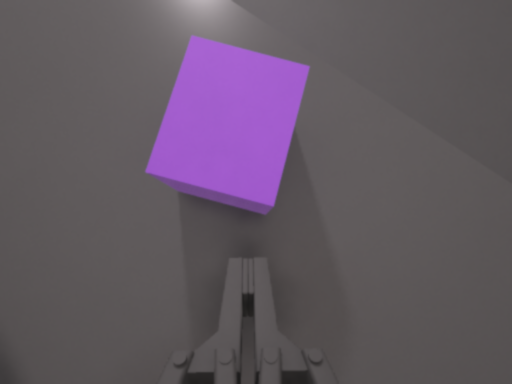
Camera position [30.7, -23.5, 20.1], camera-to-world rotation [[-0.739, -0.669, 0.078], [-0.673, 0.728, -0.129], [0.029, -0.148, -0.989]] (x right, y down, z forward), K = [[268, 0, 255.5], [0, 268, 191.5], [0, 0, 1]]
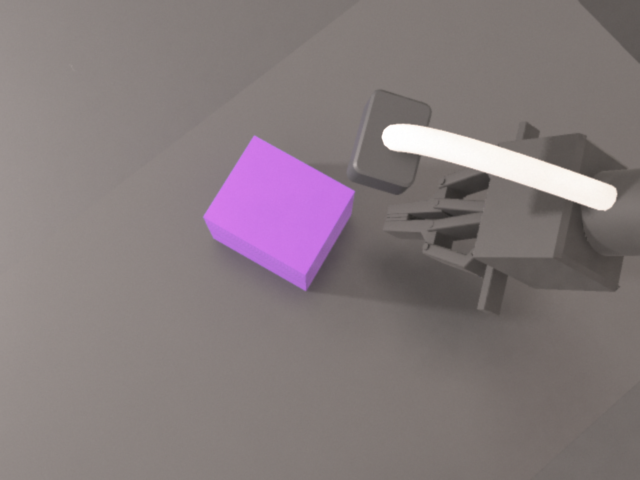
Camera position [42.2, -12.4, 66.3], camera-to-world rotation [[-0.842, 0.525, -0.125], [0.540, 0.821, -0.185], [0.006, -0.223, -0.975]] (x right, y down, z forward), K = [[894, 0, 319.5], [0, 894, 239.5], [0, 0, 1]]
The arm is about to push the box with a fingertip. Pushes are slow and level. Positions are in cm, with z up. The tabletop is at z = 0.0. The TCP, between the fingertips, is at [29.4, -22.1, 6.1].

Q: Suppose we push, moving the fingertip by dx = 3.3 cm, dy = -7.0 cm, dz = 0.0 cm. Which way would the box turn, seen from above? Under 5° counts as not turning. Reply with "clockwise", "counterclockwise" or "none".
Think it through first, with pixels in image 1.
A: The push goes from [248, 269] to [289, 132].
In image 1, it goes mostly up.
The center of mass is at [233, 138]. Projected to the push's height, it's at [231, 120].
The push's line passes right of the center of mass.
Pushing up, right of the center of mass, turns it counterclockwise.
Answer: counterclockwise
